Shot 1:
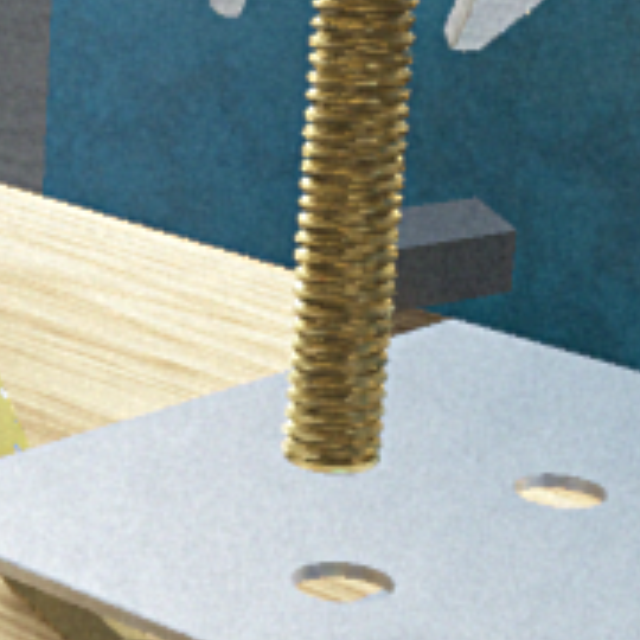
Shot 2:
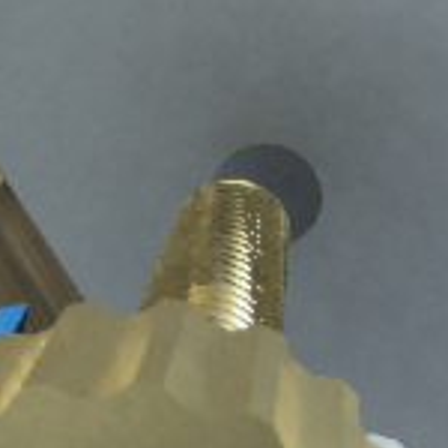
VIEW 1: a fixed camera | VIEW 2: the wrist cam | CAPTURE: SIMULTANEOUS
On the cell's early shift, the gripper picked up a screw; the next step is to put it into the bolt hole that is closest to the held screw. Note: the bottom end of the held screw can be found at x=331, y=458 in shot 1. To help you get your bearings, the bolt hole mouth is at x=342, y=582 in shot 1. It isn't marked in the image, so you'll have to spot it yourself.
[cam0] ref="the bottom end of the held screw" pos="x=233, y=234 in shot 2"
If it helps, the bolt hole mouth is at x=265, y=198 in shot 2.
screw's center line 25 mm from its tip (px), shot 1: x=342, y=304
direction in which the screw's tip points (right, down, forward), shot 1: [-0.07, 0.97, 0.24]
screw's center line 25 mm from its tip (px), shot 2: x=217, y=293
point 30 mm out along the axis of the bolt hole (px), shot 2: x=254, y=257
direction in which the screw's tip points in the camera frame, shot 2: [0.17, -0.42, 0.89]
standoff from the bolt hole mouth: 20.8 mm
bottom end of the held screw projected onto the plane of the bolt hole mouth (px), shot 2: x=243, y=196
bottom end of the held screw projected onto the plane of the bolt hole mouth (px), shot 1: x=321, y=582
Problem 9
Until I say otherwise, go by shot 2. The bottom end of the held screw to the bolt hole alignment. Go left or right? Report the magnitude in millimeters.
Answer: 3.4 mm right
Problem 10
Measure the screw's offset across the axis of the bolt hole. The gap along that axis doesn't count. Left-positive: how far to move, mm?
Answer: -3.4 mm
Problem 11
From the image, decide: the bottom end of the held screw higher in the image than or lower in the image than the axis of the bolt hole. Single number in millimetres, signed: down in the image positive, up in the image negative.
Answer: -0.2
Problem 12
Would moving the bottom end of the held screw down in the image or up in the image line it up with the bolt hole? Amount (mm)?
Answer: 0.2 mm down
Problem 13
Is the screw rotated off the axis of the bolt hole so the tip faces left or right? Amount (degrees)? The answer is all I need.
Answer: 0.0°
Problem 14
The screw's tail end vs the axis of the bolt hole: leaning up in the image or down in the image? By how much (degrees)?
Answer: 0.0°
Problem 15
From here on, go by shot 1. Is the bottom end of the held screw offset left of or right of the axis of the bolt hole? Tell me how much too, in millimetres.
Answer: 3.3 mm left
